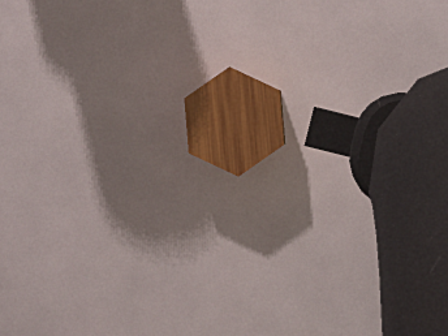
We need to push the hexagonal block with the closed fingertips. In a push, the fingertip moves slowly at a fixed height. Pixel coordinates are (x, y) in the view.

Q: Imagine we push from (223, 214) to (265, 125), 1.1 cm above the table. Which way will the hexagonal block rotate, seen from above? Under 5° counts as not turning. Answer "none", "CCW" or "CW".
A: CCW
